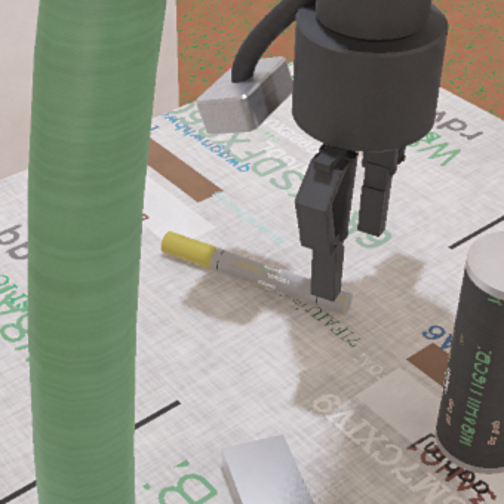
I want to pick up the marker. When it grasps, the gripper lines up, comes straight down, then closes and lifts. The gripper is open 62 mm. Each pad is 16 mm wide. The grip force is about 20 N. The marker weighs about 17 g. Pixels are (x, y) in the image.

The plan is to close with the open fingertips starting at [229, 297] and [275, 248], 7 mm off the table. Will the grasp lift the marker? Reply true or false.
true
